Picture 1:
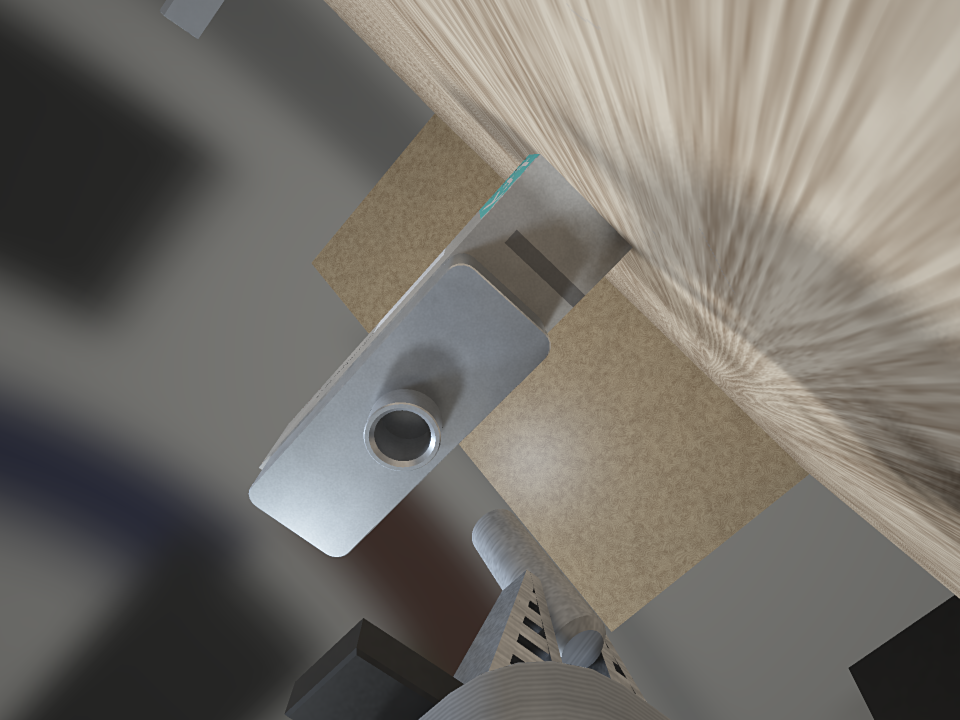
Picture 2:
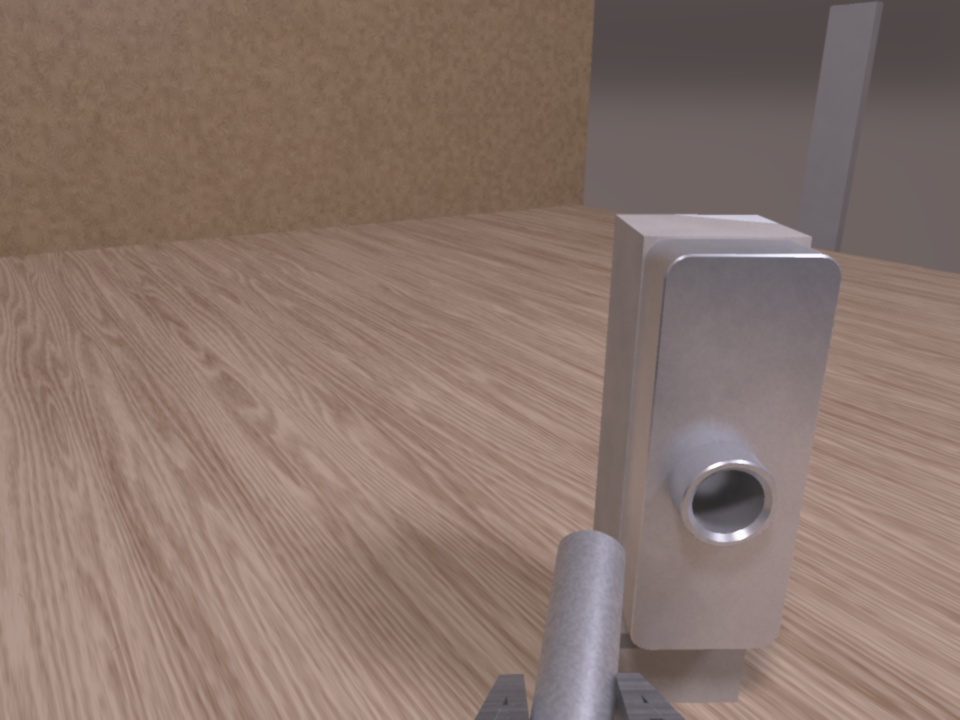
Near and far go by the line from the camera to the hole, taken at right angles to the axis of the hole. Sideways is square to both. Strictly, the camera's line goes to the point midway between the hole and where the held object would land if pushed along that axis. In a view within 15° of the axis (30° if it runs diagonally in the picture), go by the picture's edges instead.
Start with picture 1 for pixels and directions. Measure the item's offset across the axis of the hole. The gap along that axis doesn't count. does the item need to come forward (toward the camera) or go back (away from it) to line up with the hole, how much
forward, 20.2 mm
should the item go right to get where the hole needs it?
no
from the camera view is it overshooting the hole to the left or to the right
to the right
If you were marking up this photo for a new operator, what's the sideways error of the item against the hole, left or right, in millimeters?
Right, 28.9 mm
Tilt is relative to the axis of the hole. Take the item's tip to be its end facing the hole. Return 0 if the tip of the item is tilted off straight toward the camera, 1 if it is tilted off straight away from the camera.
1
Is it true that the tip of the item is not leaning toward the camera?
Yes
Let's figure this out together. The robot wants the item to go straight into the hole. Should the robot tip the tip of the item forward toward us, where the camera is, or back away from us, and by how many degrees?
Forward toward us, 5 degrees.
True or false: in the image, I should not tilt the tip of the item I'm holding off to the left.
True
